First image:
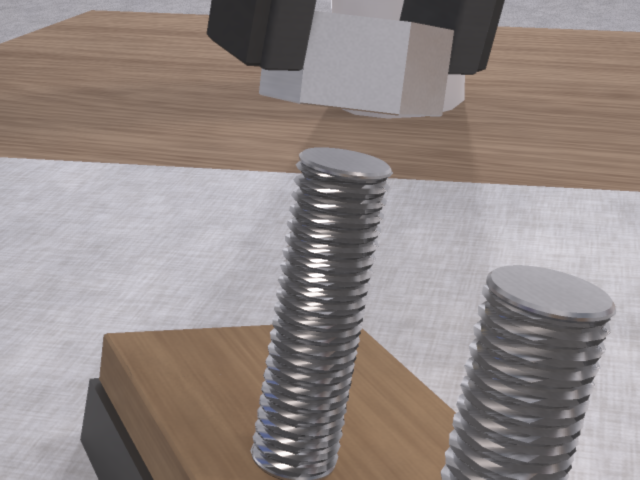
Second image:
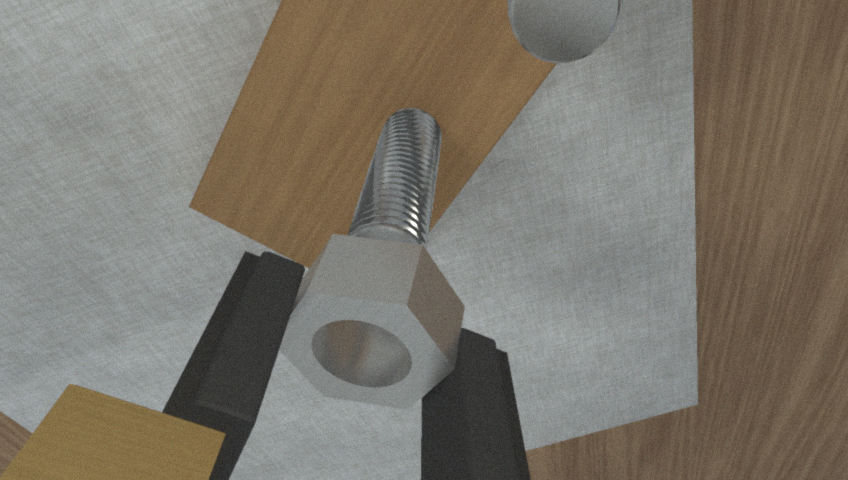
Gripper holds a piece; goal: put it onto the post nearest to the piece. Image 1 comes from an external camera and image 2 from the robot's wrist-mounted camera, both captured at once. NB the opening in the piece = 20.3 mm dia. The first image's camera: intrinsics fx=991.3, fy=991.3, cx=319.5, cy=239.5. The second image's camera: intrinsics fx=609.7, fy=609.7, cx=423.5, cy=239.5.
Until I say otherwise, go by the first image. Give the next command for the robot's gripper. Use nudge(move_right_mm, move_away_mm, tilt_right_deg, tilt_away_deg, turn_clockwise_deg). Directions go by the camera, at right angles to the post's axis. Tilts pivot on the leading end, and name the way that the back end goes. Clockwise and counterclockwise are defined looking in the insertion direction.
nudge(1.0, 0.5, 3, -8, 0)
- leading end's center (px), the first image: (350, 105)
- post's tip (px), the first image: (345, 159)
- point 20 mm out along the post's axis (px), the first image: (362, 62)
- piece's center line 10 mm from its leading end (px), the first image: (356, 55)
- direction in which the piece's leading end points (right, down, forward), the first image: [-0.12, 0.98, 0.19]
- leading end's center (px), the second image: (380, 294)
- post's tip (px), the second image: (383, 261)
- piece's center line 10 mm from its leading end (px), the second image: (369, 328)
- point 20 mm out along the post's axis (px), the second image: (370, 318)
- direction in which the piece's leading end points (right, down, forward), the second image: [0.17, -0.64, 0.75]
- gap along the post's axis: 11 mm
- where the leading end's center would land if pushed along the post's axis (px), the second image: (387, 263)
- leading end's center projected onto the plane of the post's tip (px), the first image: (340, 159)
